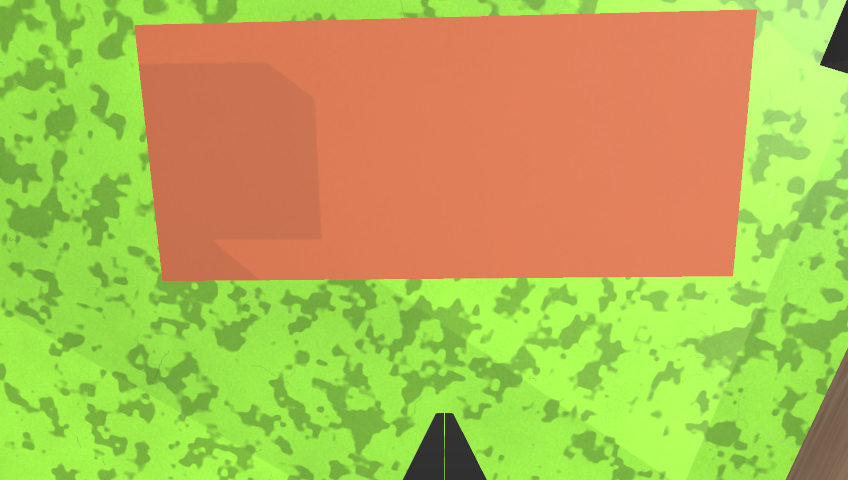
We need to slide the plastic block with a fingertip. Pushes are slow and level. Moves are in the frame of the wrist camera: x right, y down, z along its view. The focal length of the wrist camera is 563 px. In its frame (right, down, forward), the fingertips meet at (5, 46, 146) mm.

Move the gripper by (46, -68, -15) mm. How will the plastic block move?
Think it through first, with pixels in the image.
The push goes from (444, 418) to (643, 147).
In the image, it goes mostly up.
The center of mass is at (441, 148).
The push's line passes right of the center of mass.
Pushing up, right of the center of mass, turns it counterclockwise.
Answer: It slides, and turns counterclockwise by about 25° (seen from above).

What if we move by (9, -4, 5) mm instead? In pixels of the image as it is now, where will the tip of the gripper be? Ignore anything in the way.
(477, 396)

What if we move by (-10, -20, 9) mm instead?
(408, 335)

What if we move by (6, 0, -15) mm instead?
(470, 439)
